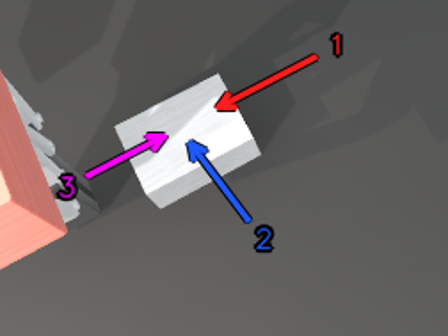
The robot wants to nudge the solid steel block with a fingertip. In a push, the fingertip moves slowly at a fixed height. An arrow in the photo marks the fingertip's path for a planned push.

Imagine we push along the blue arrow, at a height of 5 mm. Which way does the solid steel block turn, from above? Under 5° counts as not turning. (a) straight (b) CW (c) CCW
a

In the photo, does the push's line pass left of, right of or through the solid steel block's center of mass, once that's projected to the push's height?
Through it

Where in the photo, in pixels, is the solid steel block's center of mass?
[189, 140]

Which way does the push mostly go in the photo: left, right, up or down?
up
